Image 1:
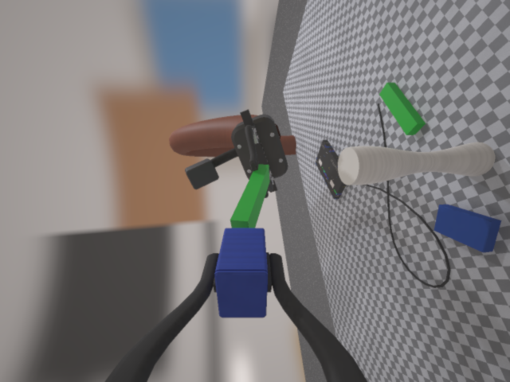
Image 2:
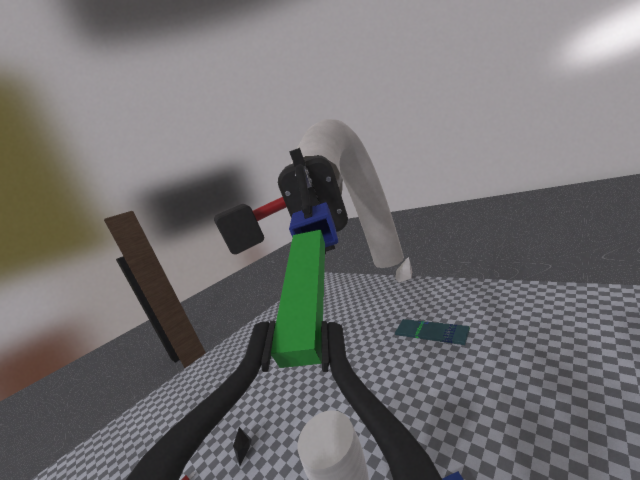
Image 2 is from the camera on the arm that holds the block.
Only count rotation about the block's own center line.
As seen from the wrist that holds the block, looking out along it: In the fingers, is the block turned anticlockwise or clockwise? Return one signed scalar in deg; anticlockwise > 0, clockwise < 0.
16.5
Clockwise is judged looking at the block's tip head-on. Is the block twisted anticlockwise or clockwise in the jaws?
Clockwise
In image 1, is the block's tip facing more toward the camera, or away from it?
Toward
